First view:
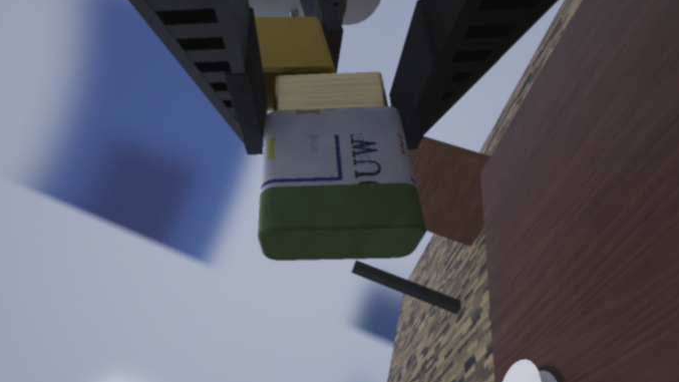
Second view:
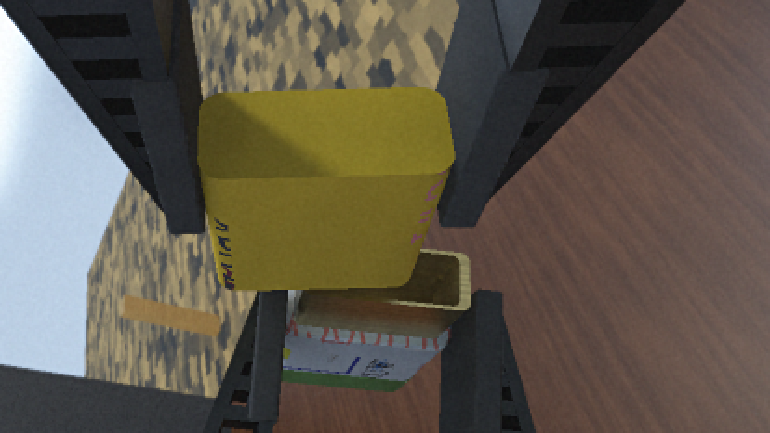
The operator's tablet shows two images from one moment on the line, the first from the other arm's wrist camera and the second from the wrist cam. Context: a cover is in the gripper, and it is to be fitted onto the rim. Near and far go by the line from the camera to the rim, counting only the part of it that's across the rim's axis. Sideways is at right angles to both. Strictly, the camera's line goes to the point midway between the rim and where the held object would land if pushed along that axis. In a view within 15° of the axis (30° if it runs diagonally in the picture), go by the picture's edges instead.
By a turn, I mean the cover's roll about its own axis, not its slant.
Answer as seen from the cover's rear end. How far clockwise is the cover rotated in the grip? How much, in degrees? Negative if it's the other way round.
0
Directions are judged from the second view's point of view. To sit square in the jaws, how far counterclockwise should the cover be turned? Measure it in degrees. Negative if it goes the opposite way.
0
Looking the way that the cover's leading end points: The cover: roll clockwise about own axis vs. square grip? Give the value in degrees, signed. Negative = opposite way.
0
